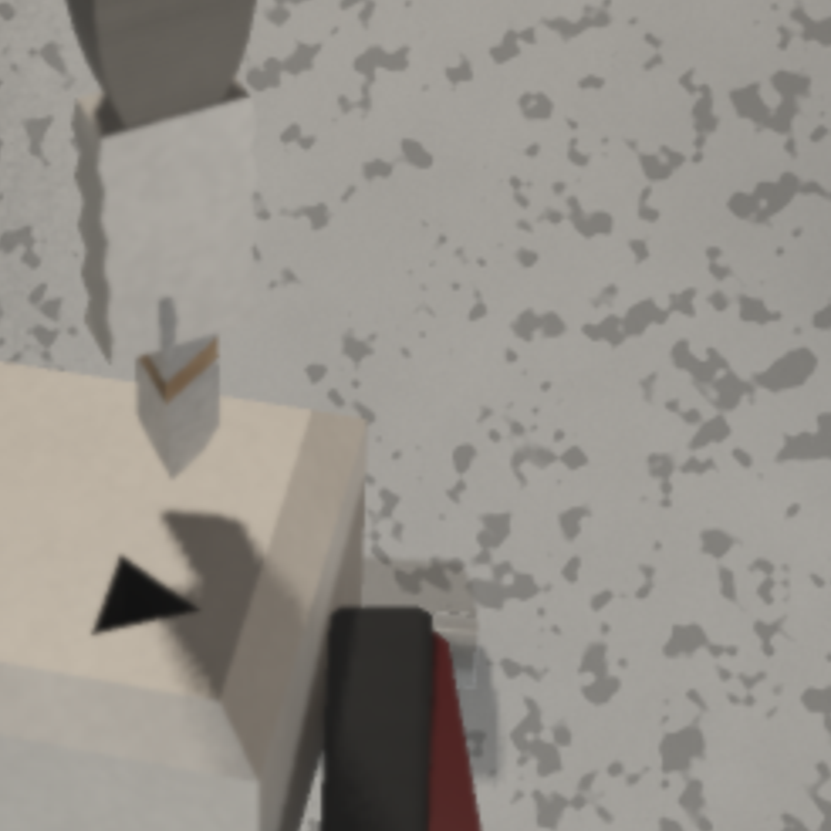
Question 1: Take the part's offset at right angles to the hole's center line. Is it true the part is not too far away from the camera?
No

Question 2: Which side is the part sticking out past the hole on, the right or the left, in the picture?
right

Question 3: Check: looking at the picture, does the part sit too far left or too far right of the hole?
Too far right

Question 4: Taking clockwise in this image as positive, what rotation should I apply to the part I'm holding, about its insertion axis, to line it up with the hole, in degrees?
+37°

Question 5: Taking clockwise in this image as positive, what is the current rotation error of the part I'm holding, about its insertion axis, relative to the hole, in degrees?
-37°
